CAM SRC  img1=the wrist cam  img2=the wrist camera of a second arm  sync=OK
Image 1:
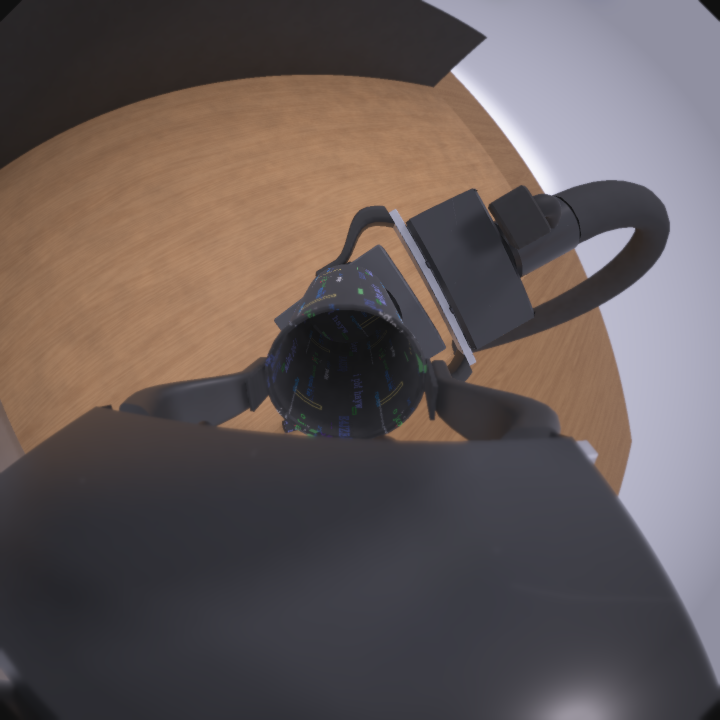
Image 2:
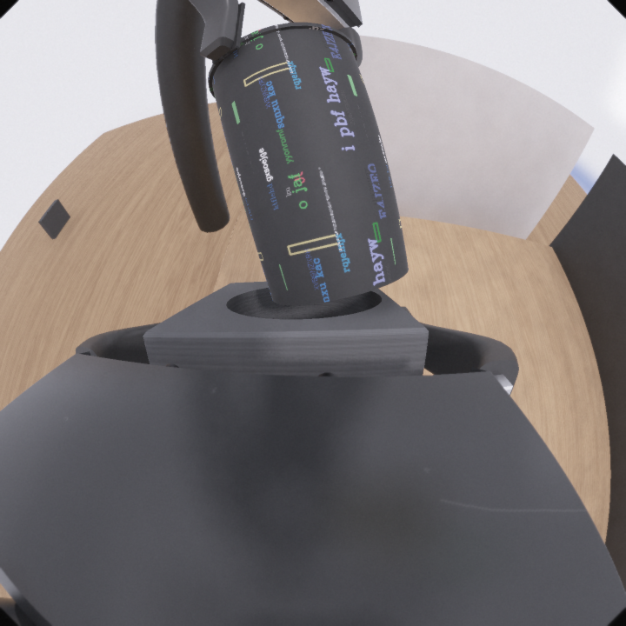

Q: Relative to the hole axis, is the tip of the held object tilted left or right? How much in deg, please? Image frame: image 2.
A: Right, 12.5 degrees

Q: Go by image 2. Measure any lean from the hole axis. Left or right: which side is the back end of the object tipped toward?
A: Left

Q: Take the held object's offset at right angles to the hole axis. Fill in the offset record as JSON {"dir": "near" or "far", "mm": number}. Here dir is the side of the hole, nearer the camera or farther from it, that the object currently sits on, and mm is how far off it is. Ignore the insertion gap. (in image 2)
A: {"dir": "near", "mm": 3}

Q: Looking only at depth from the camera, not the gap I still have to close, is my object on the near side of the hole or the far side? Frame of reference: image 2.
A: It's on the near side.

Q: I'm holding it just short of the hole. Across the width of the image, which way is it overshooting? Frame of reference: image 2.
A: To the right.

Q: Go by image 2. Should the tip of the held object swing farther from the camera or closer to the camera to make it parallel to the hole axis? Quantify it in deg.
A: Closer, 2.4 degrees

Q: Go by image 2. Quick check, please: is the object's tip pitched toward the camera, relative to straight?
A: No
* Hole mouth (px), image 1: (355, 324)
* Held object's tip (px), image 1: (346, 305)
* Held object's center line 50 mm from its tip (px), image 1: (346, 337)
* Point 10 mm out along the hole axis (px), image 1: (353, 327)
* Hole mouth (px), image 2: (303, 296)
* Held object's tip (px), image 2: (339, 280)
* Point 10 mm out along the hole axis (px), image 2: (303, 272)
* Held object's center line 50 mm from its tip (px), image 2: (307, 154)
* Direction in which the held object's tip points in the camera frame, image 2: [0.24, 0.92, 0.29]
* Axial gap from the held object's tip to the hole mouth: 7 mm
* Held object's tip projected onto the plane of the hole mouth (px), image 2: (339, 298)
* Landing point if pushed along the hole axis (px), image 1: (348, 304)
